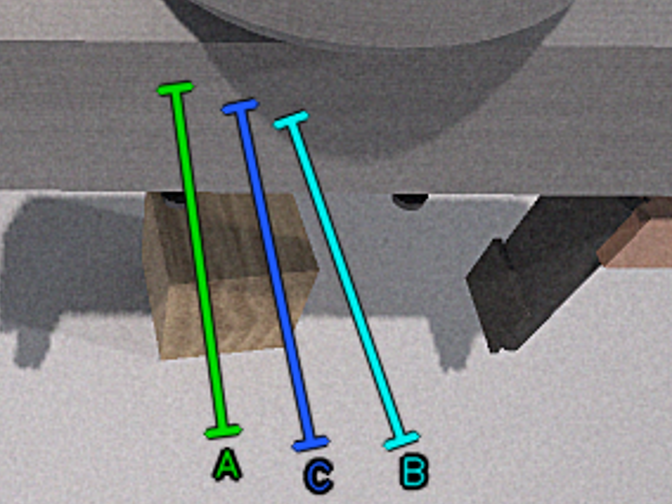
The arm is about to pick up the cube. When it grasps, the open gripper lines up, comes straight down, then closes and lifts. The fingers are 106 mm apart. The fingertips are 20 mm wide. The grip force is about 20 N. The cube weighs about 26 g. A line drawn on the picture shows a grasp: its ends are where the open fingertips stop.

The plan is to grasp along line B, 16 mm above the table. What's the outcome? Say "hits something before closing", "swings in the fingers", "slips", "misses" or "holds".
misses
